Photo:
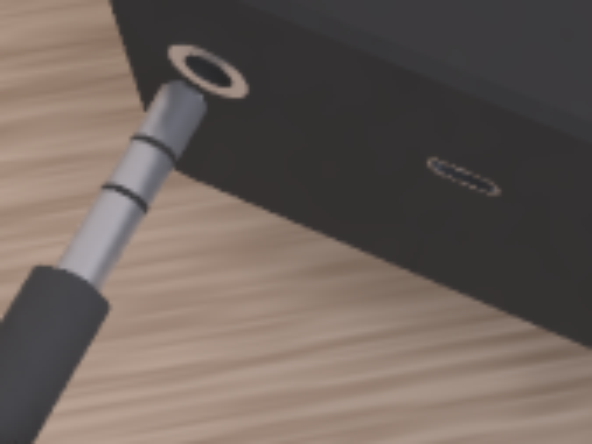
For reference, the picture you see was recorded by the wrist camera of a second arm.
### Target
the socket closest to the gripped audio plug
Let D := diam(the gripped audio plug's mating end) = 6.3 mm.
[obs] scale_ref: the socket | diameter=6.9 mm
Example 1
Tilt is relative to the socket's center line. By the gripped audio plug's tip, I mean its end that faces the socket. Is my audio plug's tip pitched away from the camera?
Yes.
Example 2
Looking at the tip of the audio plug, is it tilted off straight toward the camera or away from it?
Away
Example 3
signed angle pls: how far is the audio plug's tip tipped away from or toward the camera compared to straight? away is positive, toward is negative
+4°
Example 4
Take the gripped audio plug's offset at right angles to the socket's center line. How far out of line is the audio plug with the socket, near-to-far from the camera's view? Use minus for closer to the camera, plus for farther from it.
+3 mm
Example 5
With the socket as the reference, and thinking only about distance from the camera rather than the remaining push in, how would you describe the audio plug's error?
Further from the camera than the target
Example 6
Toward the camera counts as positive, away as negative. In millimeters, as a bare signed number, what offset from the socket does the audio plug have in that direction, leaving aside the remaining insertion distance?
-3
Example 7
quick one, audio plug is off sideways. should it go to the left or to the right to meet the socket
to the right
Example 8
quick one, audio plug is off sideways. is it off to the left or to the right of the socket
to the left
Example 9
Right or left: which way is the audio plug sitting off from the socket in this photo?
left
